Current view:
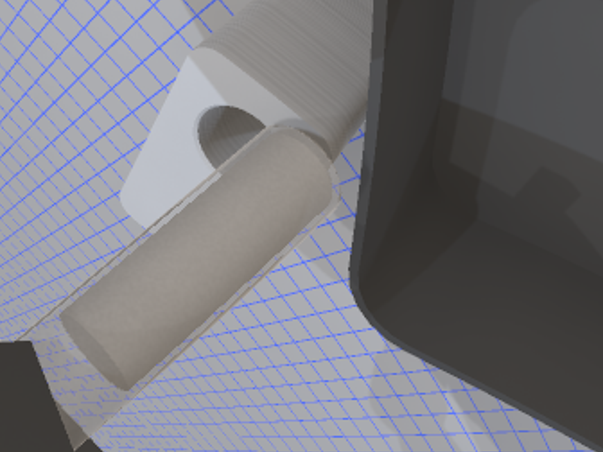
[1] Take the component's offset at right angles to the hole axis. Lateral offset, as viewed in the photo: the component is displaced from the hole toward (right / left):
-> Right

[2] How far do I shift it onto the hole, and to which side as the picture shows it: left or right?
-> 12 mm to the left

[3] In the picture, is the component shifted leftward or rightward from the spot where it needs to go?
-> It's shifted rightward.

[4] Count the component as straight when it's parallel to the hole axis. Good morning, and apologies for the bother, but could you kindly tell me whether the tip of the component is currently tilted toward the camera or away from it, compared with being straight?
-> Toward

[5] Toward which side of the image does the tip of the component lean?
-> Right

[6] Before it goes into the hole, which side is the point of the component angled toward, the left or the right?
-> It's angled toward the right.

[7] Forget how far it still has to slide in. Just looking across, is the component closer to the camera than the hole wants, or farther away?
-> closer

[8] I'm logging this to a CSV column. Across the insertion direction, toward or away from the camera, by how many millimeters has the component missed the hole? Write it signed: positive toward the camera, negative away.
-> 13
